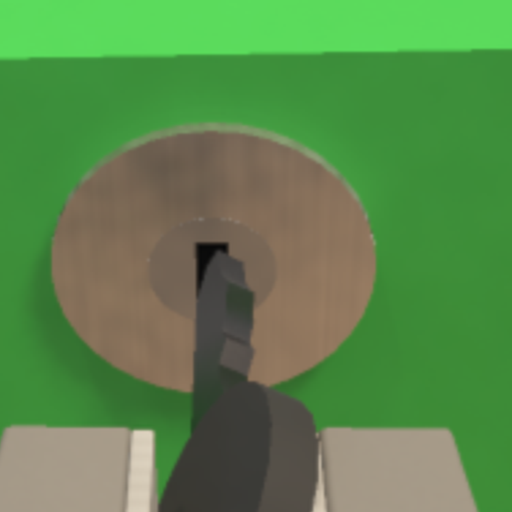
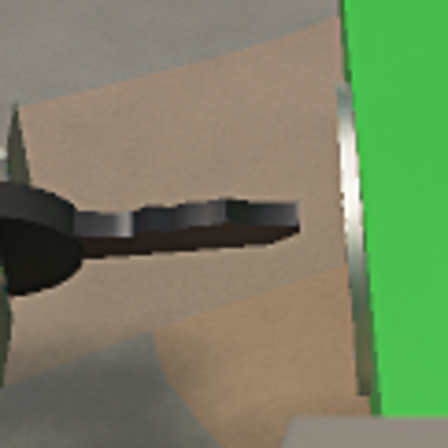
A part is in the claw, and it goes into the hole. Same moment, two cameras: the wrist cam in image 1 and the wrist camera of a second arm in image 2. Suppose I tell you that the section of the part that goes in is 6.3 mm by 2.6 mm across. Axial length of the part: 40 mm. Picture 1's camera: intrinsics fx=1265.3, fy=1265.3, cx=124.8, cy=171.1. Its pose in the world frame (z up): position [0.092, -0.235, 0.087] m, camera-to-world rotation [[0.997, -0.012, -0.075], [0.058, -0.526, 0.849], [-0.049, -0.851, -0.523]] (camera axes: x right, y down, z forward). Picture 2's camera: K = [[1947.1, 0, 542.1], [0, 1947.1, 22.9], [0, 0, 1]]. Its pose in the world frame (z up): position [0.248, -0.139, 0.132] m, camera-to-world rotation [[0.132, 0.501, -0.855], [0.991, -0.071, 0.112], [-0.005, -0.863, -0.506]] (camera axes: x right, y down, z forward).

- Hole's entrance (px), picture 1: (212, 271)
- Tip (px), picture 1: (225, 263)
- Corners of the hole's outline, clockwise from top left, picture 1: (194, 242), (228, 241), (228, 299), (196, 299)
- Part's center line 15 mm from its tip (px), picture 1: (224, 374)
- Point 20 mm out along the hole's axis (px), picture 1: (212, 416)
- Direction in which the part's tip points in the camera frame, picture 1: [0.07, -0.53, 0.84]
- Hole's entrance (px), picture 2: (346, 239)
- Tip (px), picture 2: (298, 217)
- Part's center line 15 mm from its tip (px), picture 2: (142, 229)
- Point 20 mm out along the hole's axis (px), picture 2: (141, 256)
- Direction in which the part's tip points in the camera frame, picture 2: [0.99, -0.07, 0.09]
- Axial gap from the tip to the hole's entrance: 4.4 mm
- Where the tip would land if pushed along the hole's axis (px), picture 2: (344, 213)
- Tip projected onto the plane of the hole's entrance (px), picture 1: (225, 235)

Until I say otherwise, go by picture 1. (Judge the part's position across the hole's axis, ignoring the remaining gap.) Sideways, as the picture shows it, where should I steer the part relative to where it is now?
Further left

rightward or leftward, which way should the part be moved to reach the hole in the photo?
leftward

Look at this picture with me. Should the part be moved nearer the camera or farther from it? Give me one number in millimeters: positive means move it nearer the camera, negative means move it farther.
-4.1 mm

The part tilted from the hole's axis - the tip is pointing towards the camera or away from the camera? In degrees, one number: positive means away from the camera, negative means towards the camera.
0

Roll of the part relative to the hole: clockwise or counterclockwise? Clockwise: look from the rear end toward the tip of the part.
Clockwise

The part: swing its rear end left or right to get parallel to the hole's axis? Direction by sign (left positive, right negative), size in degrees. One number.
-1

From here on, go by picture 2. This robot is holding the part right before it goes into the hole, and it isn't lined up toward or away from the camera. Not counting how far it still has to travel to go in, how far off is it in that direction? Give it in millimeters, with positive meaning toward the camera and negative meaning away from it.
+3.4 mm

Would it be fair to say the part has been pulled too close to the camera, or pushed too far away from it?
pulled
